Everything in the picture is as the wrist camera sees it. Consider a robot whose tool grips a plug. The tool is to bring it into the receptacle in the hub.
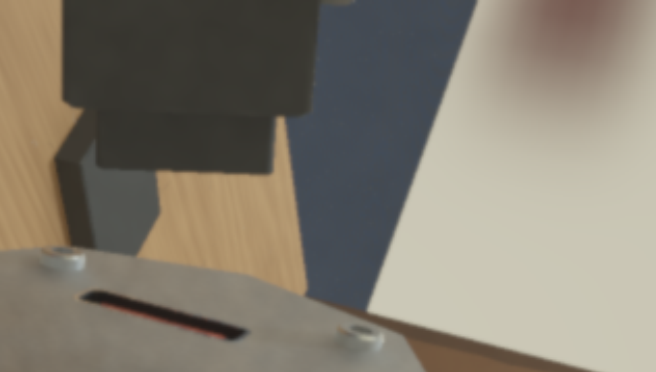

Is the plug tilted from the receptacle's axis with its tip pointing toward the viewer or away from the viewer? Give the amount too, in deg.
3° away

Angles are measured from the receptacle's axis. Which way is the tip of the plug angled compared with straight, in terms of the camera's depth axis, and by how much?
Away from the camera, 3°

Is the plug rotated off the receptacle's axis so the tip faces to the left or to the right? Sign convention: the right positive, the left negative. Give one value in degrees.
7

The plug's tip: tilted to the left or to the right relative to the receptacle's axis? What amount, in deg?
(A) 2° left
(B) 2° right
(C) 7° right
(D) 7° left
C

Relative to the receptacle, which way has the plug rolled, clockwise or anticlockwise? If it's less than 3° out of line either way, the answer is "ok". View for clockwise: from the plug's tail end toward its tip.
Anticlockwise

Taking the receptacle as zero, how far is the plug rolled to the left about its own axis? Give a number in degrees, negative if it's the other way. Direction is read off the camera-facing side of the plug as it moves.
-20

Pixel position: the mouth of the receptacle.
(161, 314)

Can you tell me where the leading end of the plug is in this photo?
(184, 166)

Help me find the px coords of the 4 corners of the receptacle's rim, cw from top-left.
(74, 298), (95, 288), (249, 330), (233, 342)

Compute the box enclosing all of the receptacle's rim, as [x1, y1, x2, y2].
[74, 288, 249, 342]

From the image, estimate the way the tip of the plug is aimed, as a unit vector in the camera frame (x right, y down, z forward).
[-0.04, 0.88, 0.47]

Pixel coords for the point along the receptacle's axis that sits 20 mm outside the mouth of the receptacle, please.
(193, 124)

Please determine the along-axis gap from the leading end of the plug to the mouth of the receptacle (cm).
1.58

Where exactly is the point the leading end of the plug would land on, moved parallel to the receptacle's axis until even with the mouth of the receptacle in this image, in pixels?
(160, 314)

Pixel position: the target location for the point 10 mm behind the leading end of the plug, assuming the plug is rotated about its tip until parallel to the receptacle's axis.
(201, 65)
